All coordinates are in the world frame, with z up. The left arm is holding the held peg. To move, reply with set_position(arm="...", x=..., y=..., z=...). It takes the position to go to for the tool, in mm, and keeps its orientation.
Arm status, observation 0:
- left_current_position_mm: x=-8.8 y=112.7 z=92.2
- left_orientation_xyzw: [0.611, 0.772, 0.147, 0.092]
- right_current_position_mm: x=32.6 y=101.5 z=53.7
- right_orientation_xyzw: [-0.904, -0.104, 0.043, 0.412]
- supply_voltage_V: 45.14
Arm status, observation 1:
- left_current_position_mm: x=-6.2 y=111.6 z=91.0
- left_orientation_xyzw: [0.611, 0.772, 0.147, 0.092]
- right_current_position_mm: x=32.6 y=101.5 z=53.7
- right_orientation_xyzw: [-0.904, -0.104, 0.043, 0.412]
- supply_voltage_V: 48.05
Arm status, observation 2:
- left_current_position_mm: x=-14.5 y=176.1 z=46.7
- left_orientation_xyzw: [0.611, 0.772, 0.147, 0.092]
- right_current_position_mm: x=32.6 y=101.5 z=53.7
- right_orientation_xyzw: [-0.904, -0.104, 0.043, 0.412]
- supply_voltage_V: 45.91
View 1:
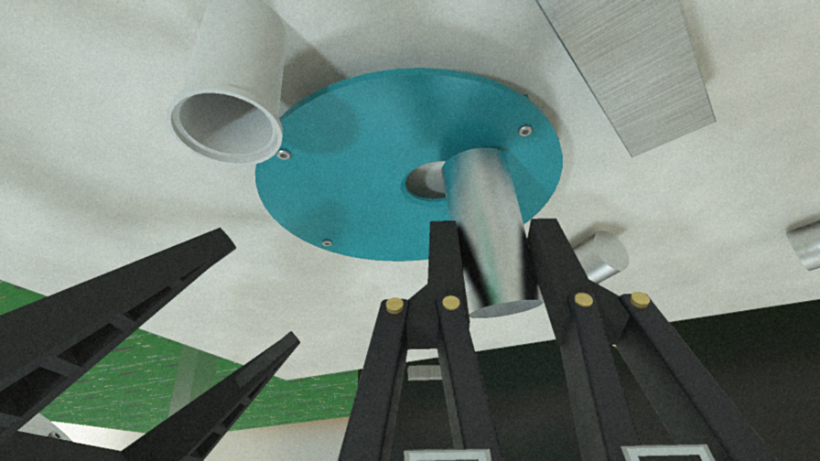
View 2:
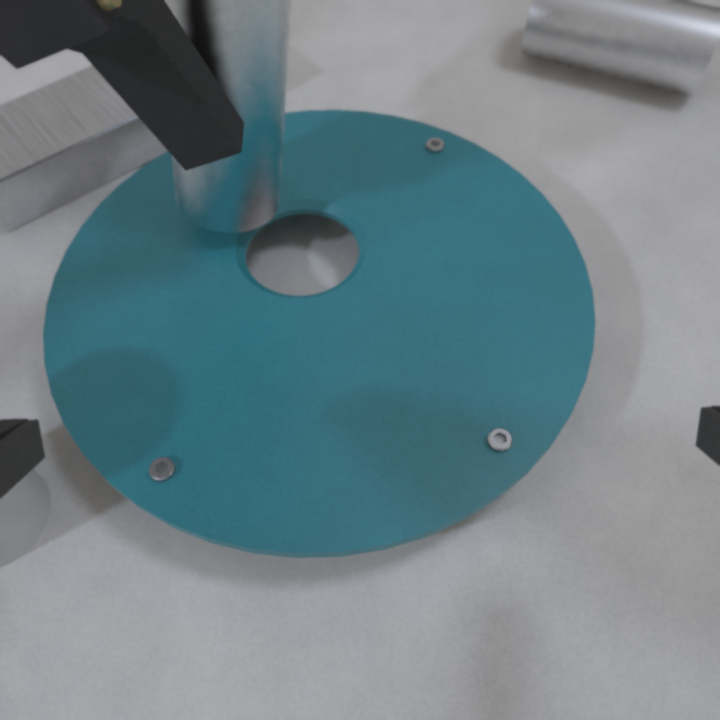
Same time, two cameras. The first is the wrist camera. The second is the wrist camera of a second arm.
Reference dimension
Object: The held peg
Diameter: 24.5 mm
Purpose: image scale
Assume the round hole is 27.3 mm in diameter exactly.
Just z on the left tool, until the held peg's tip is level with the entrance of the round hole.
set_position(arm="left", x=-14.5, y=176.1, z=42.2)
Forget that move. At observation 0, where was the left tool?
x=-8.8 y=112.7 z=92.2
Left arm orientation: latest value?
[0.611, 0.772, 0.147, 0.092]
